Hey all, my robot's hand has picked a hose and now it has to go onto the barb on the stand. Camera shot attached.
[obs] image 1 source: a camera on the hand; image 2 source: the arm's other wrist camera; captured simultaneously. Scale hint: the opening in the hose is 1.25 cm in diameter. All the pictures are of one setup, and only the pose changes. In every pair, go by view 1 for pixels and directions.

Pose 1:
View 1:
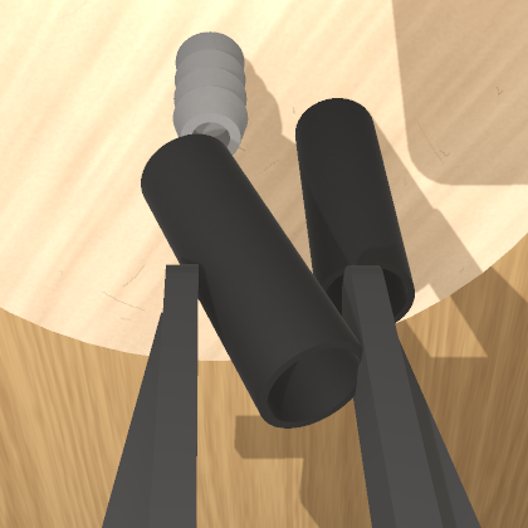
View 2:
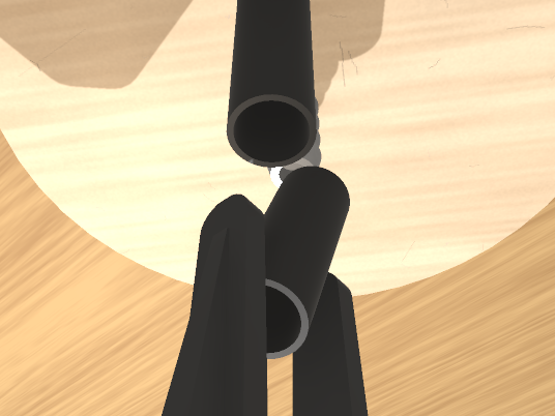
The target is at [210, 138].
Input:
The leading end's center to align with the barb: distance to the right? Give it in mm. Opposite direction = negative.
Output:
3.7
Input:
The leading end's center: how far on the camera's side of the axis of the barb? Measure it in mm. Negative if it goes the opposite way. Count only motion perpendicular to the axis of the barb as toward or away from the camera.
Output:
-2.3
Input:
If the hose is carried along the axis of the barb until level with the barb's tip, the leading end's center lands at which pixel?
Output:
[186, 150]
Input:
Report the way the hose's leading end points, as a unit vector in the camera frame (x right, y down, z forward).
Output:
[-0.39, -0.62, 0.68]

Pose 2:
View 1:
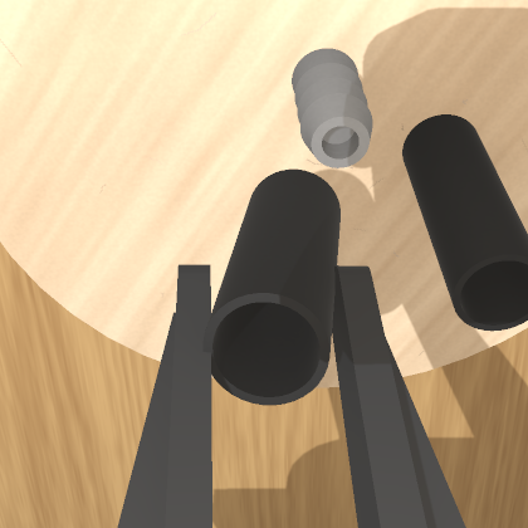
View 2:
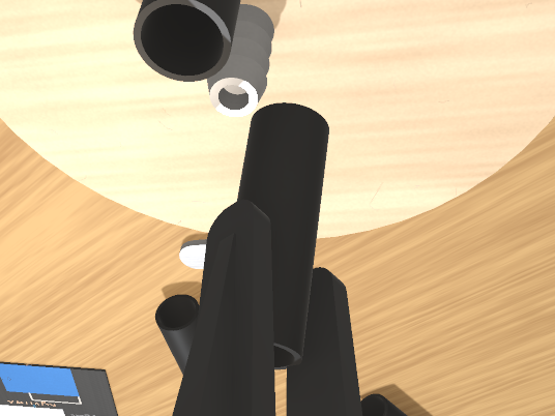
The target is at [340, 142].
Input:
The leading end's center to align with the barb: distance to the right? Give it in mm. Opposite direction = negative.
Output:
9.3
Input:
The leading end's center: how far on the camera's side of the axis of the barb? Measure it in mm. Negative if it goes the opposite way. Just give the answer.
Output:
-6.6
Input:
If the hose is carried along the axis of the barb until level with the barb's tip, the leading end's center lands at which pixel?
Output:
[290, 188]
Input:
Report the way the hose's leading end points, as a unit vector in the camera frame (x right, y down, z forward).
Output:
[0.11, -0.39, 0.92]

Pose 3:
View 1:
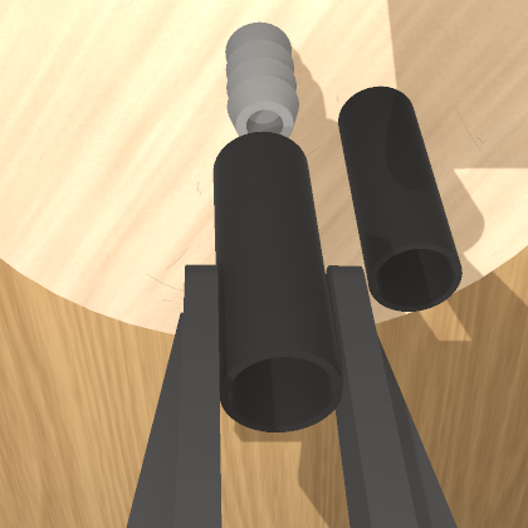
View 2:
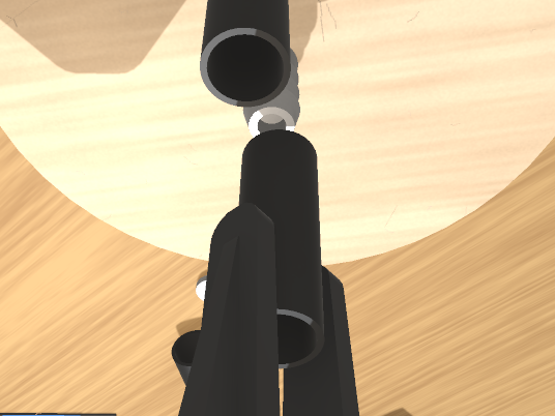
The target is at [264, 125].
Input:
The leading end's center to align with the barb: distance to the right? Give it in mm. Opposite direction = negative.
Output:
1.2
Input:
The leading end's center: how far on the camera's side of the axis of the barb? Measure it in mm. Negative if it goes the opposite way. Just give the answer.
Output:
-1.0
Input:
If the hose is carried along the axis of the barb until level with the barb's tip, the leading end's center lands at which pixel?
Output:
[257, 131]
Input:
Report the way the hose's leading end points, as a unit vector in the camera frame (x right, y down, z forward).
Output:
[-0.05, -0.65, 0.76]

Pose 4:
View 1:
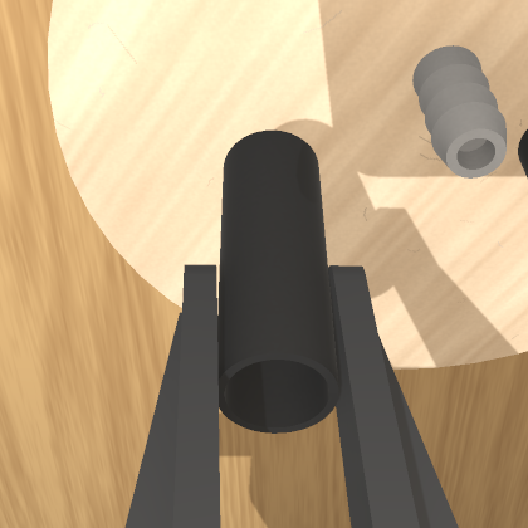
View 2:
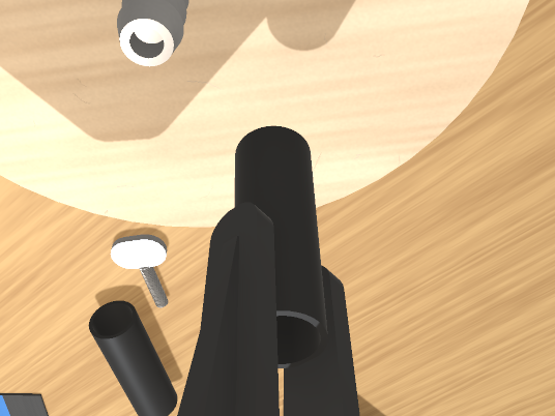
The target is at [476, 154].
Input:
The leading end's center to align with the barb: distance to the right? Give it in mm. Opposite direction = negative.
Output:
31.2
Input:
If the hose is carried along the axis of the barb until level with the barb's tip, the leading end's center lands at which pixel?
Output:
[270, 162]
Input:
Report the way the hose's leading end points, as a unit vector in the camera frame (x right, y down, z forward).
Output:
[0.00, -0.66, 0.75]

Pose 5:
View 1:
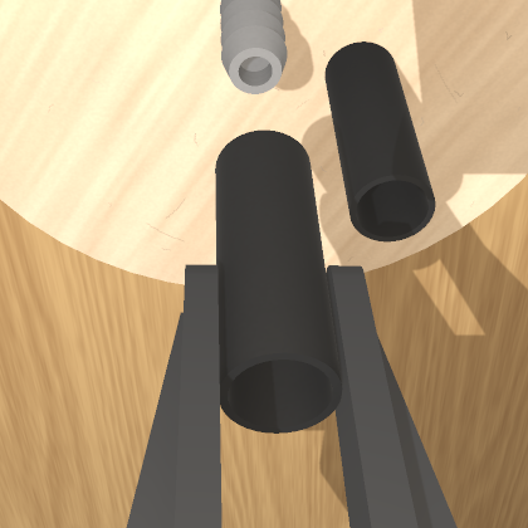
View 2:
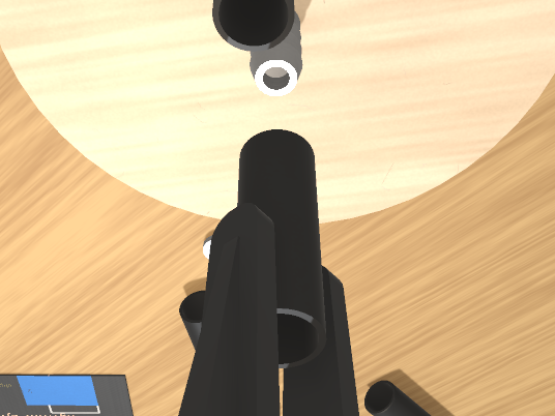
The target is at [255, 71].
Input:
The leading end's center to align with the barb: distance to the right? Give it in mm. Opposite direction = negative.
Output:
0.0
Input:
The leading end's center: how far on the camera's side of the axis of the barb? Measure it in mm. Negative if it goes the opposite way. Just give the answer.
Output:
0.0
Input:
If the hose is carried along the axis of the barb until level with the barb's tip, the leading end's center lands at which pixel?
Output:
[255, 71]
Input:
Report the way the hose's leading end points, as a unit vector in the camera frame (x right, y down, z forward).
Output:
[-0.04, -0.66, 0.75]
